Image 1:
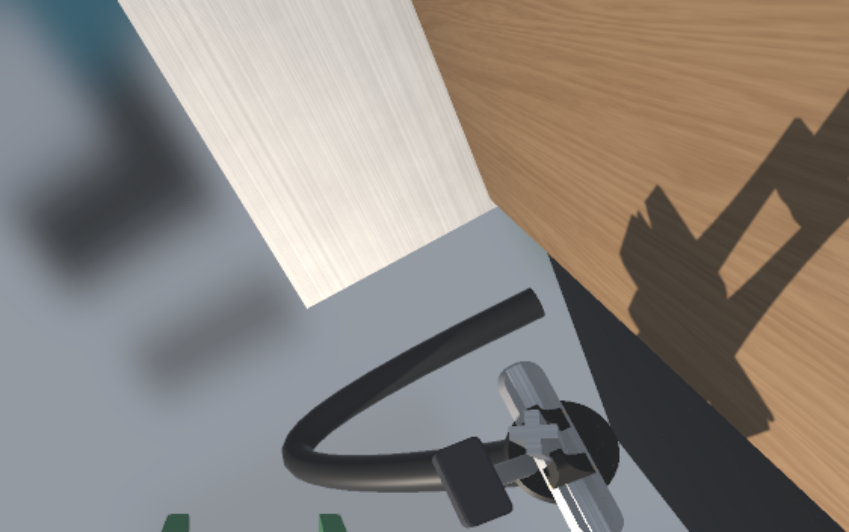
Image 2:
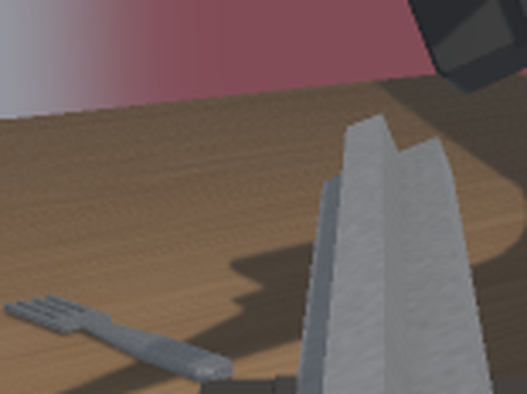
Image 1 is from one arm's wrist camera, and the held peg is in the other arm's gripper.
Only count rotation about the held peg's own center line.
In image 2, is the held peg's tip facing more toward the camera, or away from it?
away

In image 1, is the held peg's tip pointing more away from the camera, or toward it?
toward

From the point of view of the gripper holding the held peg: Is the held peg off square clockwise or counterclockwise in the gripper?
counterclockwise

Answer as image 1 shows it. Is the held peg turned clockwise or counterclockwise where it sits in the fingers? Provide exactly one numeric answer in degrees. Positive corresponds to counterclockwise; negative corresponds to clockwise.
-22
